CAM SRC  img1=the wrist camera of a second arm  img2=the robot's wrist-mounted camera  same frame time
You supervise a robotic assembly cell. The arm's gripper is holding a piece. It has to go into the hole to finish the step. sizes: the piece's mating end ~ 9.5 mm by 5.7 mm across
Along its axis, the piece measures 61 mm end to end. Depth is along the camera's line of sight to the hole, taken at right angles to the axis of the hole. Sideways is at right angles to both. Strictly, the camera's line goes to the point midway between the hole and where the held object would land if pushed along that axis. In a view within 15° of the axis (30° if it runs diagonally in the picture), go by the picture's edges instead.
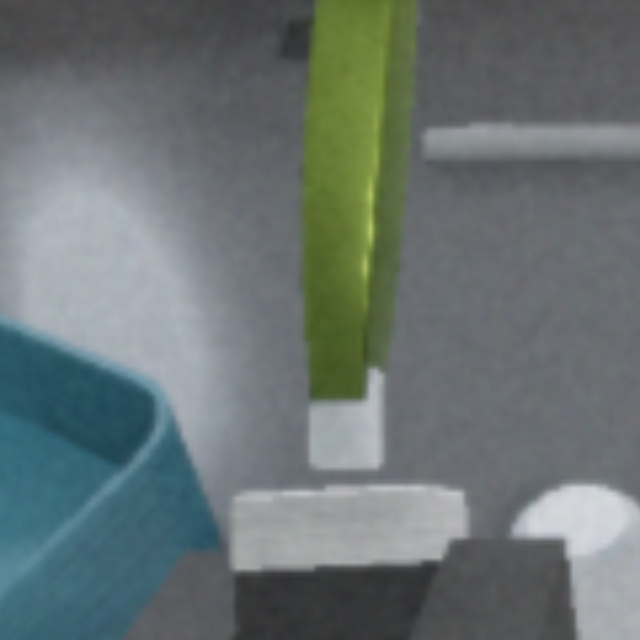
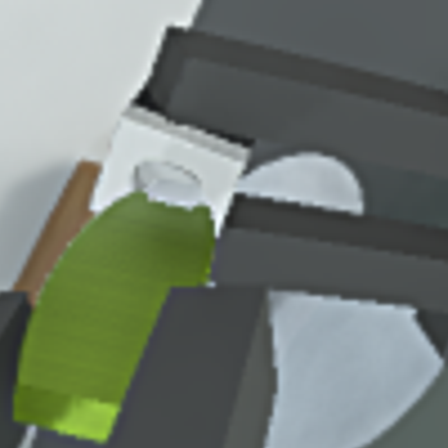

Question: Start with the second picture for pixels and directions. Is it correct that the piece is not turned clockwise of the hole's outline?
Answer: Yes
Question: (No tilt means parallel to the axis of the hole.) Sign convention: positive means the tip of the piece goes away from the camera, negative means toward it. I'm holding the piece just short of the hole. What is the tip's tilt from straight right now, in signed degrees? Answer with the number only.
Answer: 2
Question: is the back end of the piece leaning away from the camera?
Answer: no
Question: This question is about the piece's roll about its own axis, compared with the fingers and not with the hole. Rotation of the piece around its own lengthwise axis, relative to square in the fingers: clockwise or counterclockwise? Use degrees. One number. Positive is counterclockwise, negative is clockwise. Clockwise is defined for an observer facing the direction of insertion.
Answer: -16
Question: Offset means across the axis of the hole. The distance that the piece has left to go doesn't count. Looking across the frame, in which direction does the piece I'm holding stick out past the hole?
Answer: To the right.
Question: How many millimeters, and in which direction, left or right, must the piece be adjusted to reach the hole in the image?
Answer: 2 mm, left
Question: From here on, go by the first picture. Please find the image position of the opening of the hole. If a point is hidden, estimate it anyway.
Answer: (354, 492)
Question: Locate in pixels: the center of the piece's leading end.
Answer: (345, 467)
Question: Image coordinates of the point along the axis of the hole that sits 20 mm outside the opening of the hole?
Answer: (351, 271)
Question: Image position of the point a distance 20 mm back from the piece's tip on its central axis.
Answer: (353, 242)
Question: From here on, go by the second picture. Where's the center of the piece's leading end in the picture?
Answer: (176, 199)
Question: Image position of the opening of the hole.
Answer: (164, 188)
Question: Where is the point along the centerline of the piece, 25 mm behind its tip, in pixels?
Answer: (141, 267)
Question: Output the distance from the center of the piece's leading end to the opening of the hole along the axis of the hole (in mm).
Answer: 2
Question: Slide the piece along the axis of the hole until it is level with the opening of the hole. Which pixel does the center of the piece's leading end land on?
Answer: (179, 193)
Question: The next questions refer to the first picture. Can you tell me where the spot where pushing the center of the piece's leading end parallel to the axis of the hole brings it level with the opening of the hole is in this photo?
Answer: (346, 491)
